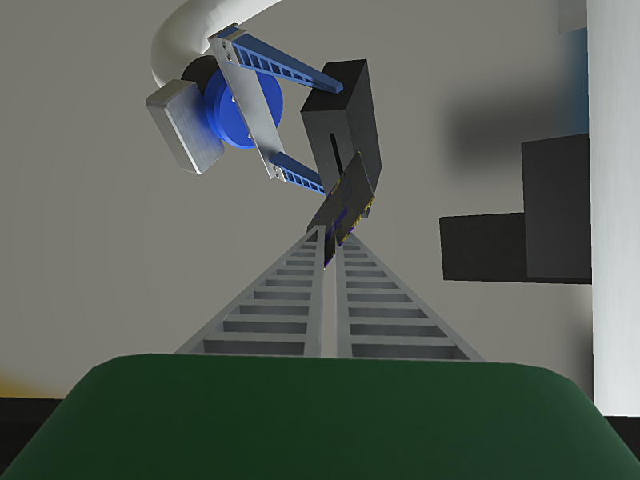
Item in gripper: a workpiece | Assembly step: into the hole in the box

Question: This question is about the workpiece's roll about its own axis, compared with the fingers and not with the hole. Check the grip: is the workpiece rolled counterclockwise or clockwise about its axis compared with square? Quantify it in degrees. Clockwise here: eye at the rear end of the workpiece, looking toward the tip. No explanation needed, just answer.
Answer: 32° clockwise

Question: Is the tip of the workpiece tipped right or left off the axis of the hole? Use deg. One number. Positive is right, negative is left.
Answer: -6

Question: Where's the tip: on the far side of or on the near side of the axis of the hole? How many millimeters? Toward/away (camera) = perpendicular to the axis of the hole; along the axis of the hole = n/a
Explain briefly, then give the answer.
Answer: Tip at (332, 190), hole at (340, 171)
Gap along the axis ≈ 21.3 mm
Pushed straight in, it lands at (341, 165)
Its miss has a component of 5.3 px to the near side
Scale that way ≈ 1.2 px/mm
Offset = 5.3 / 1.2 = 4.4 mm
Final answer: 4.4 mm to the near side

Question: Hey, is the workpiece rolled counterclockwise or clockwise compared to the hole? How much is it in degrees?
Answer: 41° clockwise

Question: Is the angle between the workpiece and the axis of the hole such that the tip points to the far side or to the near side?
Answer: far side

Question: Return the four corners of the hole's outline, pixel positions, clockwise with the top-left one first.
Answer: (329, 133), (334, 133), (350, 203), (346, 203)

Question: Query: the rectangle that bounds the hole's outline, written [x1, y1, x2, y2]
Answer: [329, 133, 350, 203]

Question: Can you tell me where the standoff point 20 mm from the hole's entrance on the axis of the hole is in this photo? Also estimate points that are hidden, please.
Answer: (332, 194)

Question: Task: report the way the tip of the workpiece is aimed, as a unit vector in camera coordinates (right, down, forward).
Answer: [0.04, -0.40, 0.91]

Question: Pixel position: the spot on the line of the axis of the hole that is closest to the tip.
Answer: (331, 195)
